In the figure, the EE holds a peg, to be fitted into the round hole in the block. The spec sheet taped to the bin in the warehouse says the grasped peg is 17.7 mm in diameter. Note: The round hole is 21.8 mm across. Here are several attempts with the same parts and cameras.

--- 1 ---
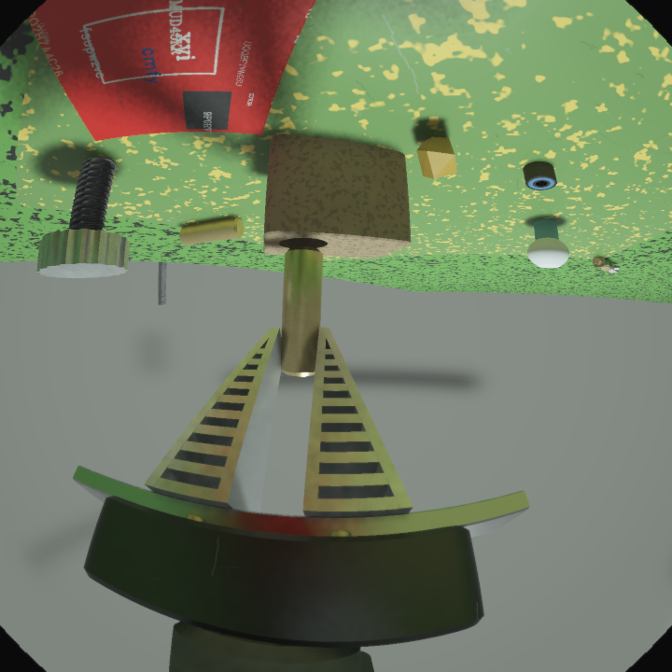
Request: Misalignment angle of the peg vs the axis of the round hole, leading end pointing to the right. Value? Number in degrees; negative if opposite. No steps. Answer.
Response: 2.3

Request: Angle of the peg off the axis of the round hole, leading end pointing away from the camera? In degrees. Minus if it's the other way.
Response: 1.3

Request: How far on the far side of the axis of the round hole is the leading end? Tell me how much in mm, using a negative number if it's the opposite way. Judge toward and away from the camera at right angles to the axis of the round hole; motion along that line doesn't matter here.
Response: 3.7

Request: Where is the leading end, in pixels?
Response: (304, 249)

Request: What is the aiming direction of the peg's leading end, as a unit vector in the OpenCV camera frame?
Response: [0.04, -1.00, -0.07]

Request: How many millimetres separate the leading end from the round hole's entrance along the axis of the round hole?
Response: 2.0 mm

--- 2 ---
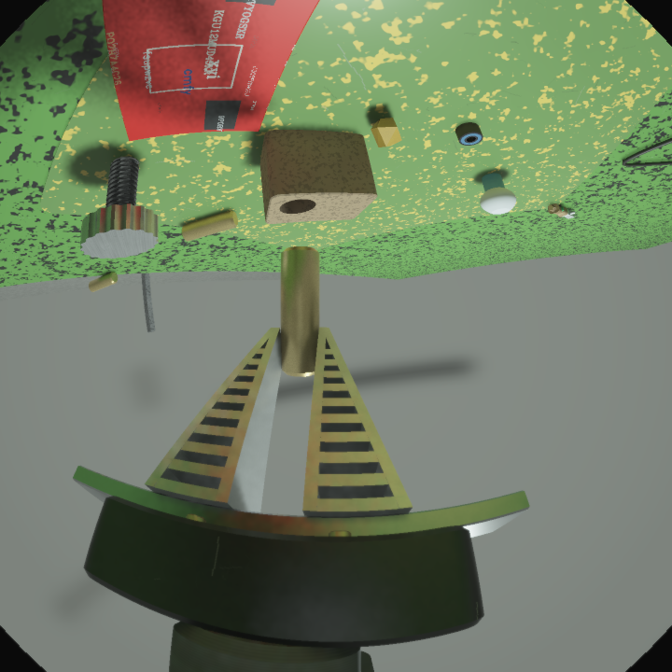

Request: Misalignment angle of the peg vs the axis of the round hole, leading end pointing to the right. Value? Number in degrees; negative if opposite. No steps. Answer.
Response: 8.5

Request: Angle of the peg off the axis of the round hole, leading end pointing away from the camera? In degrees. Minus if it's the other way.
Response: -1.3

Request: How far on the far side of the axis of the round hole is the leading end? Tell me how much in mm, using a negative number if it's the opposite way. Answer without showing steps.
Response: -31.9

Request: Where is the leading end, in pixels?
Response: (300, 249)

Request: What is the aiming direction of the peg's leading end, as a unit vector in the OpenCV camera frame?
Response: [0.00, -1.00, -0.09]

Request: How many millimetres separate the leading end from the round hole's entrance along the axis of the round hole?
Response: 35.1 mm

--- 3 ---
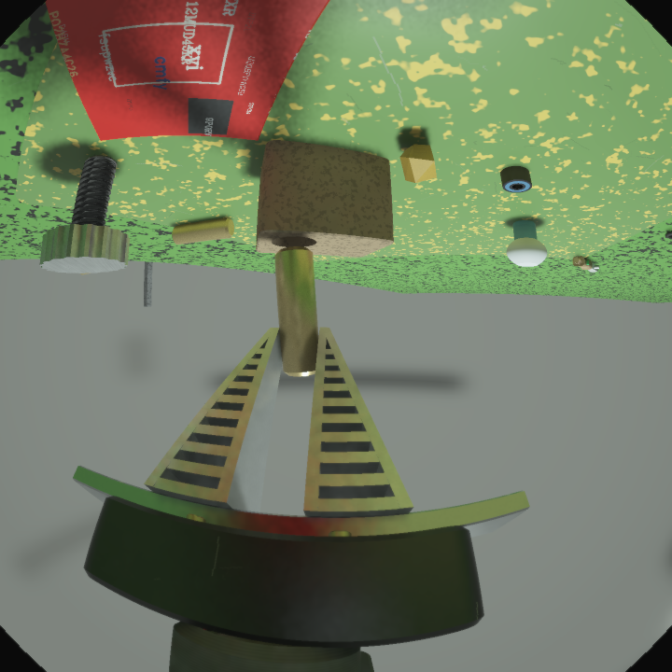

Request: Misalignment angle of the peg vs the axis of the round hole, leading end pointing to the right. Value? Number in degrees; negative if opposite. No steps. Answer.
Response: -3.9

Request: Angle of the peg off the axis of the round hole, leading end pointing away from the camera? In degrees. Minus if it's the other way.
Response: 1.7

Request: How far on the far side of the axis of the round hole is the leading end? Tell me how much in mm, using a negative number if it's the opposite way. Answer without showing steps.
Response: -5.1

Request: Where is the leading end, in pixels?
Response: (293, 250)

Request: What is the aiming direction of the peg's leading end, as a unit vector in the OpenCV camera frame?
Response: [-0.07, -0.99, -0.07]

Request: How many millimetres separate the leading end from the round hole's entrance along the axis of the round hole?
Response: 5.2 mm

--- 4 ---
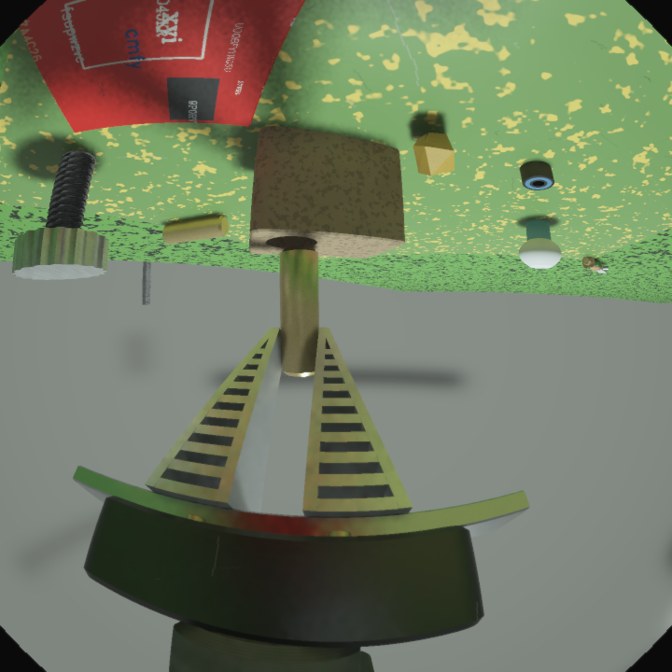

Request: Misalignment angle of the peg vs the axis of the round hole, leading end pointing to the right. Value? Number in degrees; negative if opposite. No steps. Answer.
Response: -0.6

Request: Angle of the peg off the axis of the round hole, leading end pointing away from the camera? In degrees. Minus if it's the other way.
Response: 0.8

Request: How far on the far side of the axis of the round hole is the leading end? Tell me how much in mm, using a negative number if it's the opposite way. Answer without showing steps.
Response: 10.2

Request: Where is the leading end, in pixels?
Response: (299, 249)

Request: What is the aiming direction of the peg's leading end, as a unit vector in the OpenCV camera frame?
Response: [-0.01, -1.00, -0.09]

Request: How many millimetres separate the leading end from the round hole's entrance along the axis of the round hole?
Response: 0.9 mm

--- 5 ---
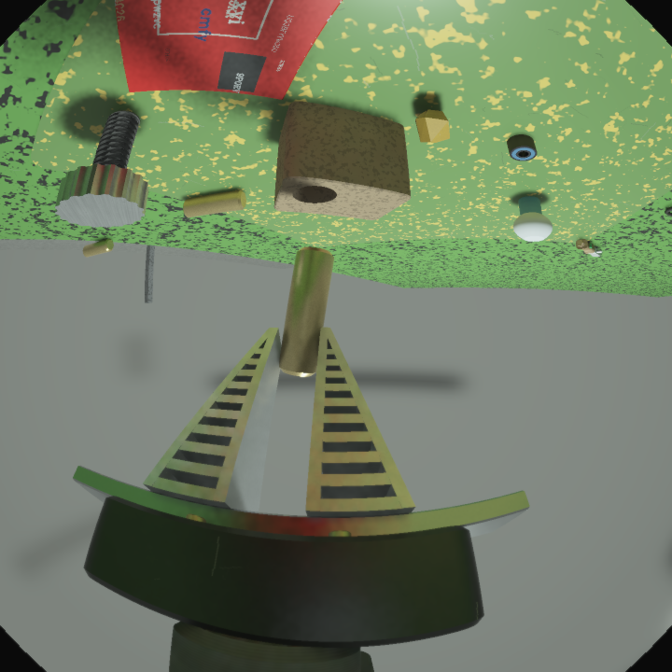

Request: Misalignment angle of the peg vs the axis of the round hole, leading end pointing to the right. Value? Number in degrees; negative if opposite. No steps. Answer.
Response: 9.1

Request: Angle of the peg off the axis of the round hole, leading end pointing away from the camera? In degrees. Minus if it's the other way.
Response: 2.0

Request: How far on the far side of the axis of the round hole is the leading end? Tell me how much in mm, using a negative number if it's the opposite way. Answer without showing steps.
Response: -3.0

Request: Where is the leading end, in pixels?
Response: (316, 251)

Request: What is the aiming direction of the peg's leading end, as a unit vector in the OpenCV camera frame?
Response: [0.15, -0.99, -0.04]

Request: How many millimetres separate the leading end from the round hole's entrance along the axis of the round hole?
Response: 29.8 mm

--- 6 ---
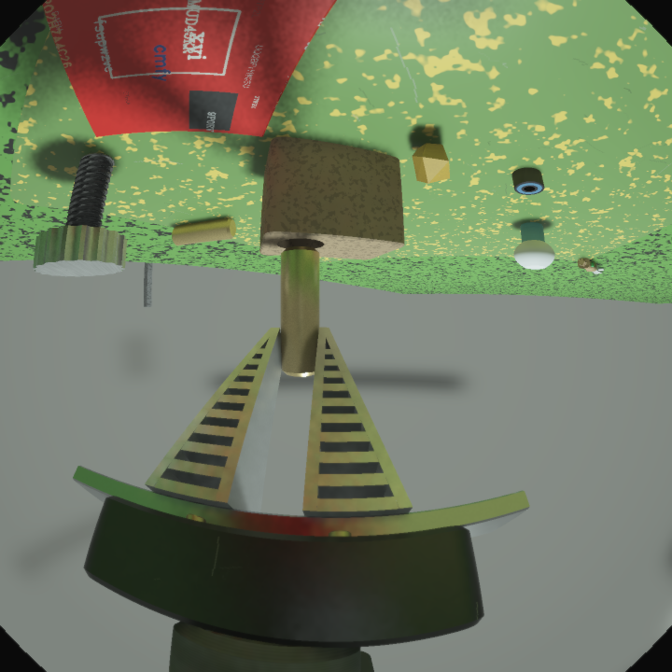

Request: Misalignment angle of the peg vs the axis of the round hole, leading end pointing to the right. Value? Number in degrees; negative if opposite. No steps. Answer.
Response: 0.0

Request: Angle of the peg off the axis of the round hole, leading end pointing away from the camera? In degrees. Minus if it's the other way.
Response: 0.0

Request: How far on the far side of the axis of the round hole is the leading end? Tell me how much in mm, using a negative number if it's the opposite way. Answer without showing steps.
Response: 0.0

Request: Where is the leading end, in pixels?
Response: (300, 249)

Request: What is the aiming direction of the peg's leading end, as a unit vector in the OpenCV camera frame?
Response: [0.00, -1.00, -0.09]

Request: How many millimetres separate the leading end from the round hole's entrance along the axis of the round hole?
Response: 2.4 mm

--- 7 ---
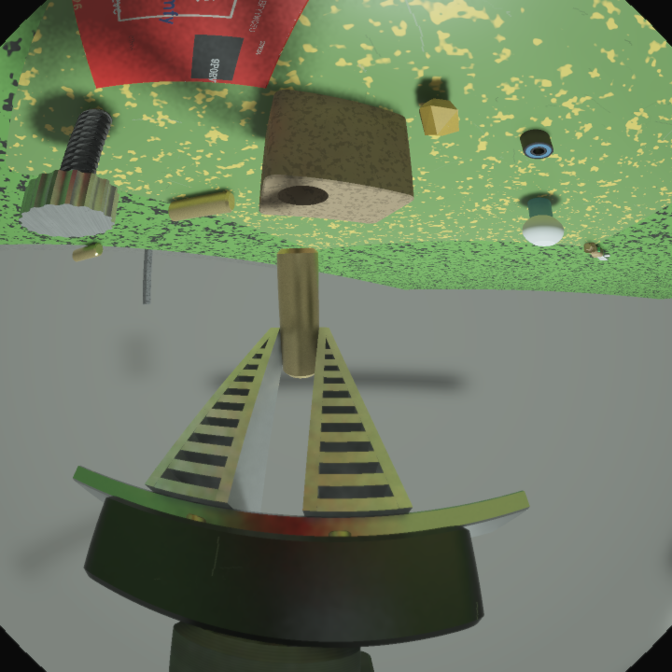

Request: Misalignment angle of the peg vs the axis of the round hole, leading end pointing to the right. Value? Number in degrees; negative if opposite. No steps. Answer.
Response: -1.8

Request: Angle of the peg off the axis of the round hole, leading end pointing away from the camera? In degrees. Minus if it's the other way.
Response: -13.2

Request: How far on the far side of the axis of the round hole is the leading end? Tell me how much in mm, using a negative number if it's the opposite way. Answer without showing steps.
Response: 3.0

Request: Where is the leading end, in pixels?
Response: (297, 248)

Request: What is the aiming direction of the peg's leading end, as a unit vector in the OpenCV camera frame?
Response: [0.00, -0.95, -0.32]

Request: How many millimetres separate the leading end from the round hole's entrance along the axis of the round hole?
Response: 22.7 mm

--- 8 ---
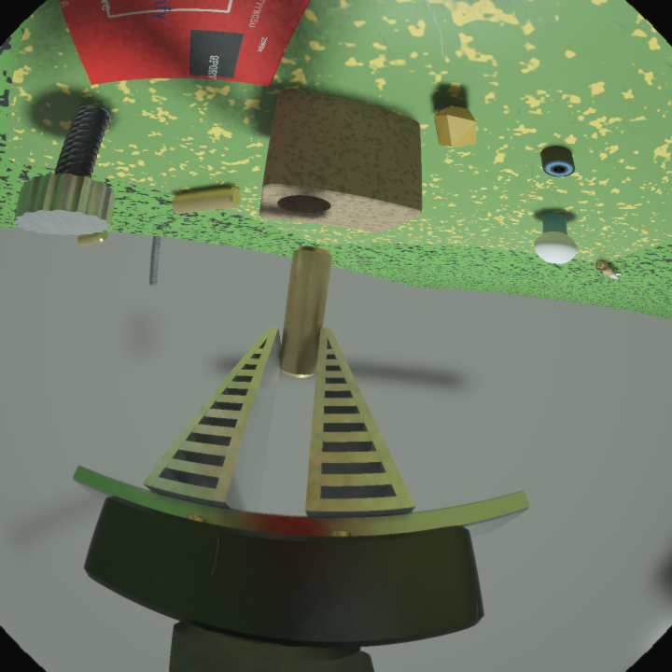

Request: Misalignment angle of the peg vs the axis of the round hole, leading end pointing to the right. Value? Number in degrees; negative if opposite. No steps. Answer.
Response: 4.1

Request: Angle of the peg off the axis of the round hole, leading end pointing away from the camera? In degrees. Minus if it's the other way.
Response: -3.2

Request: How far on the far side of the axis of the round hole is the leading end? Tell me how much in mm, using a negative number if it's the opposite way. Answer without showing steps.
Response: 12.7

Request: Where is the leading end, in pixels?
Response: (313, 249)

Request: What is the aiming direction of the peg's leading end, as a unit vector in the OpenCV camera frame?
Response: [0.14, -0.97, -0.17]

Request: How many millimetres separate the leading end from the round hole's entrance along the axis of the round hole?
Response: 16.1 mm
